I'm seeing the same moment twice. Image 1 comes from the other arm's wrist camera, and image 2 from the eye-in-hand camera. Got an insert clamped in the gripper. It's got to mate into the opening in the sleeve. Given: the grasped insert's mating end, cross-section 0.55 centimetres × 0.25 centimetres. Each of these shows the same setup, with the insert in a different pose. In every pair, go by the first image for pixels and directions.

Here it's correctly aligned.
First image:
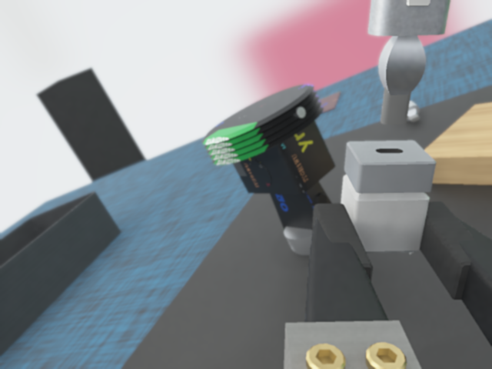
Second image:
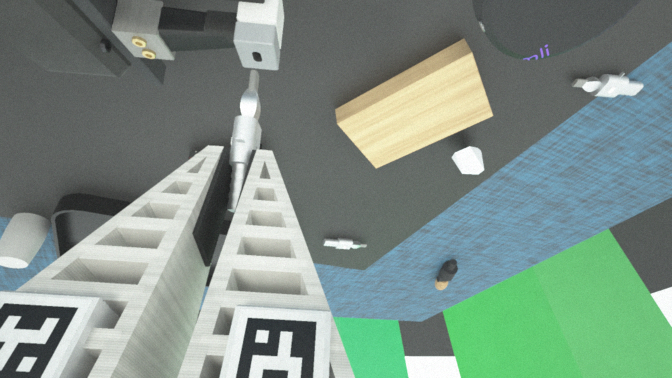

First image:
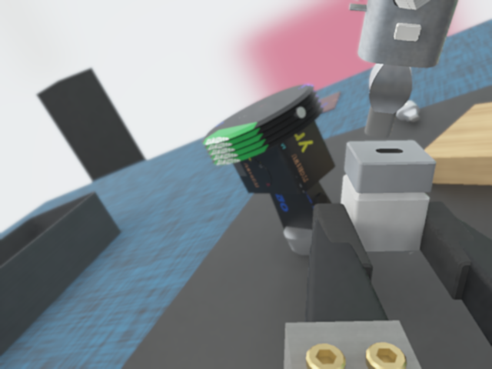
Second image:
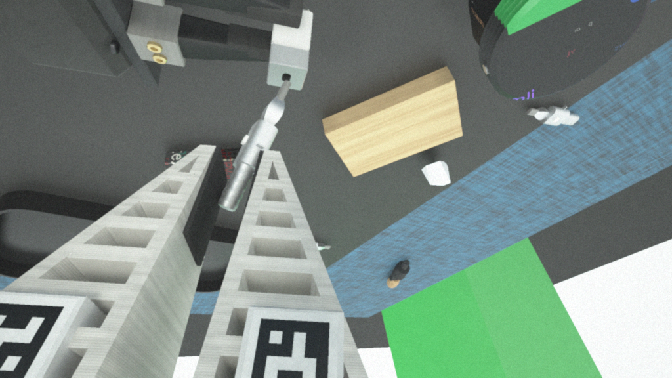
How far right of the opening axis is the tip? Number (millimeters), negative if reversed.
-3.0
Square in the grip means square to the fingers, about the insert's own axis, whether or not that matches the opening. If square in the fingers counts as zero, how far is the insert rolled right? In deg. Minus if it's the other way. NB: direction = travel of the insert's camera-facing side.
-24
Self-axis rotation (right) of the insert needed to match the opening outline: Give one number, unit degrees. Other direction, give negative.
13
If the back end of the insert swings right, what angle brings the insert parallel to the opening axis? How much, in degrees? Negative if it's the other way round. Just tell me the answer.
-6

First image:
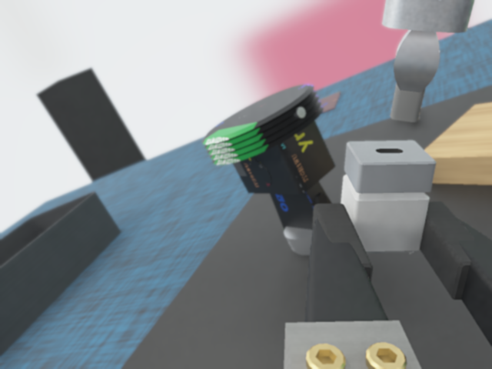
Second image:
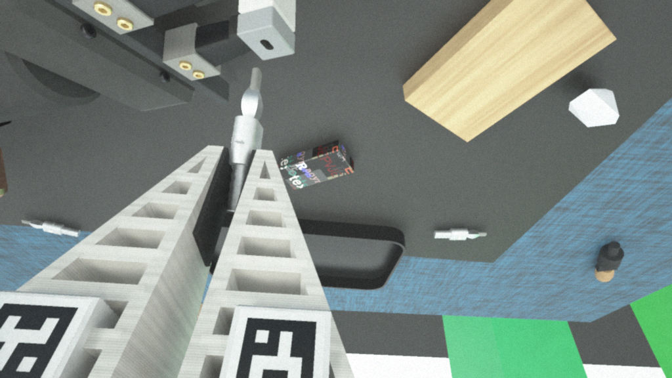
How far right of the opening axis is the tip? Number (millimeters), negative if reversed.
2.0
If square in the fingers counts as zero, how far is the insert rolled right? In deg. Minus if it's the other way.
3
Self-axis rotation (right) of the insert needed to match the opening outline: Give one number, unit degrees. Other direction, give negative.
20
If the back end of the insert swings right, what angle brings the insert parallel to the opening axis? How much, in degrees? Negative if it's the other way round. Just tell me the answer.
-3
